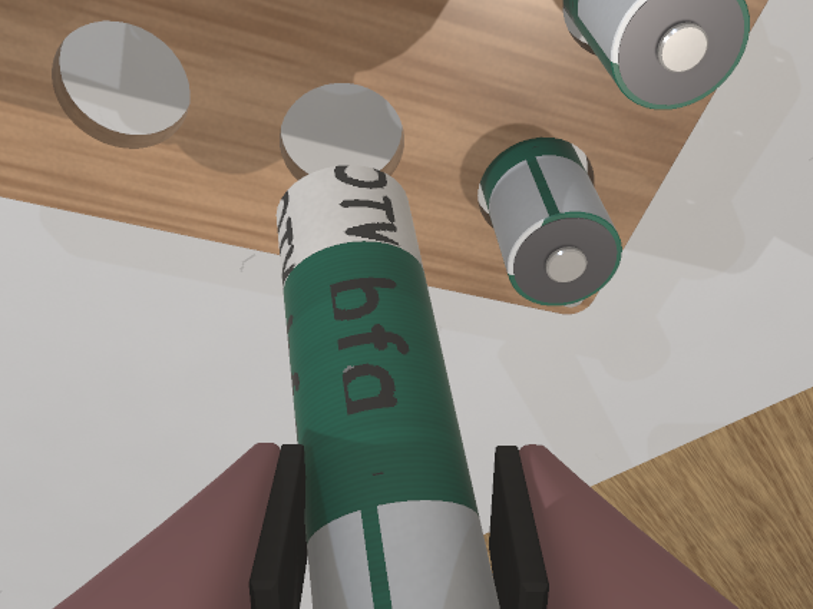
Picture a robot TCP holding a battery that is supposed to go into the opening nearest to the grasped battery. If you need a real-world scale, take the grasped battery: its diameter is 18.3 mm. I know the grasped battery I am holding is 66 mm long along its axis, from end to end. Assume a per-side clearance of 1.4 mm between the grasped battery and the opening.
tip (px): [342, 212]
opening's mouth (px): [342, 142]
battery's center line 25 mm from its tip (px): [366, 363]
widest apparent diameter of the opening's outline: 125 px
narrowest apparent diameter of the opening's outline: 113 px
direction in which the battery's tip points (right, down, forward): [-0.15, -0.81, 0.57]

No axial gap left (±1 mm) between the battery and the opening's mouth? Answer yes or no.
no
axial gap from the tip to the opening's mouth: 28.6 mm
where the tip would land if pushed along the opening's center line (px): [338, 120]

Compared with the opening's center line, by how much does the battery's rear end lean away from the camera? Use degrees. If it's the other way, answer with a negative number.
14.8

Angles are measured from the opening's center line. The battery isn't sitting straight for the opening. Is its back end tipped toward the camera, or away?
Away

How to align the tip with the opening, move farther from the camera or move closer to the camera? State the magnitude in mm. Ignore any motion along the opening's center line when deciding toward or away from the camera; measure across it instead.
4.0 mm farther

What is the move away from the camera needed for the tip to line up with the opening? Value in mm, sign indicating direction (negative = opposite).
4.0

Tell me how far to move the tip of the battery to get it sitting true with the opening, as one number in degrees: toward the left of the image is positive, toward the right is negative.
-4.7°

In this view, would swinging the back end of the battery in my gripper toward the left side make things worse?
No
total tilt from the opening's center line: 15.5°
